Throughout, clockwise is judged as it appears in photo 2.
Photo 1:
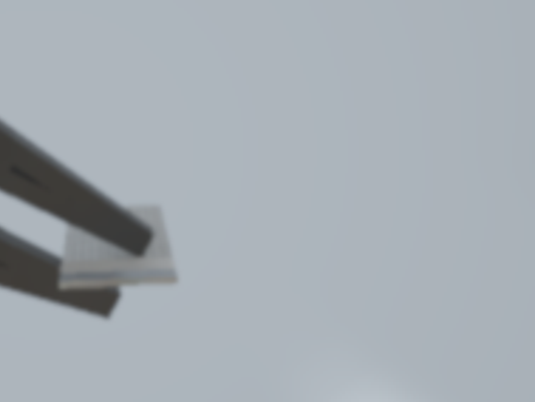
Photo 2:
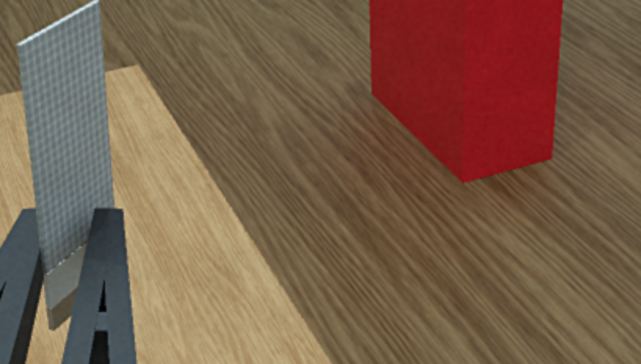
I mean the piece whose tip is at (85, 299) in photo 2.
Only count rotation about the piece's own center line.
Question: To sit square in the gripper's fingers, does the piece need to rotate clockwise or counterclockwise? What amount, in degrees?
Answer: 30° counterclockwise
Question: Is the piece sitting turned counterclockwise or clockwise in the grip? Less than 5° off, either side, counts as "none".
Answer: clockwise
